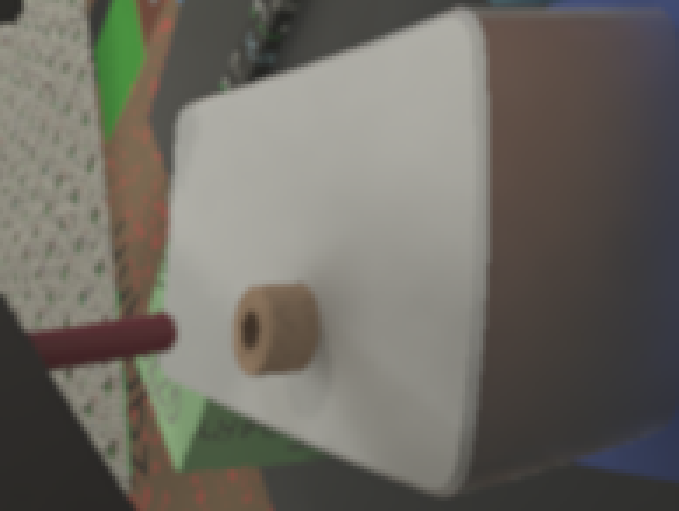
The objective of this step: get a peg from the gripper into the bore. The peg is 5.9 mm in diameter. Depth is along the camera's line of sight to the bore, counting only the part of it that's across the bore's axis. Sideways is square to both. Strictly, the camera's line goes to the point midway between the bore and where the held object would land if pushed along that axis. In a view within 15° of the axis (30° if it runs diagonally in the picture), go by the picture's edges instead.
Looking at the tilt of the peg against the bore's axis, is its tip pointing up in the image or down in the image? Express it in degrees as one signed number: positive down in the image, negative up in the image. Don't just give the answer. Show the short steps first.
Tip at (173, 330)
10 mm back along its center line: (99, 342)
If it were straight, that would be at (100, 330)
The difference has a component of 12.6 px down in the image
At about 7.31 px/mm, that's 12.6 / 7.31 = 1.7 mm
Its rear end leans asin(1.7 / 10) = 10° that way, so its tip points up in the image
Answer: -10
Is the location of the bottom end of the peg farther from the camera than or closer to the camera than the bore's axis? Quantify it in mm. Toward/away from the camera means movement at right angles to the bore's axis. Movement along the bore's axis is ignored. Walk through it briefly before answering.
Tip at (173, 330), bore at (250, 330)
Gap along the axis ≈ 11.4 mm
Pushed straight in, it lands at (251, 327)
Its miss has a component of 1.2 px closer to the camera
Scale that way ≈ 3.06 px/mm
Offset = 1.2 / 3.06 = 0.4 mm
Answer: Closer, 0.4 mm
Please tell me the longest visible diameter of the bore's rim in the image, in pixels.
43 px
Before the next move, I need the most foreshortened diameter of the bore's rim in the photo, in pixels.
18 px
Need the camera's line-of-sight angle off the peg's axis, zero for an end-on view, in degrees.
72°
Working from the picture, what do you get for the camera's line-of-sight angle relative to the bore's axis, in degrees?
65°
